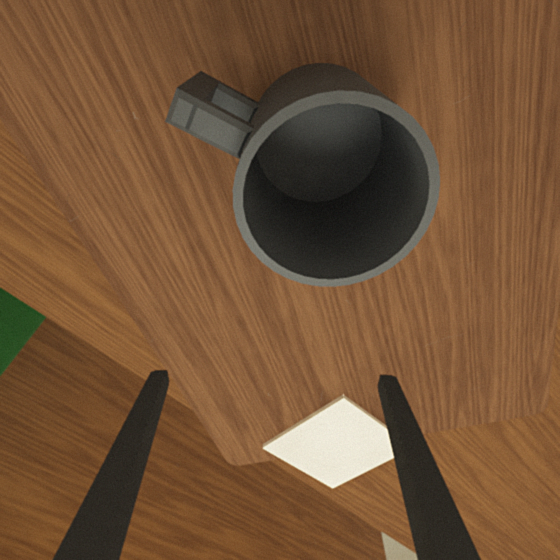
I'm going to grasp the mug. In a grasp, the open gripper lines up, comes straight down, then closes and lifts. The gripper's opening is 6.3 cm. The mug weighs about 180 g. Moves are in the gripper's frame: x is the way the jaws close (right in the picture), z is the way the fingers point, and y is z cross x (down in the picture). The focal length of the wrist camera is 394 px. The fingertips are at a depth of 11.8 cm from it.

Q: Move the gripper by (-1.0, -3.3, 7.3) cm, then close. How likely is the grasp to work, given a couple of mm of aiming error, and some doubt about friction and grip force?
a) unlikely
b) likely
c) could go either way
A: b

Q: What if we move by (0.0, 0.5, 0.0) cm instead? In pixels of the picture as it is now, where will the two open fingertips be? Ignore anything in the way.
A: (170, 386) and (376, 391)

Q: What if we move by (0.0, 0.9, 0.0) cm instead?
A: (172, 396) and (373, 400)

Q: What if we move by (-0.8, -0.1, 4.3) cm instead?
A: (175, 289) and (337, 292)

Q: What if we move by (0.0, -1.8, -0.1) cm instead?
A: (158, 331) and (390, 336)
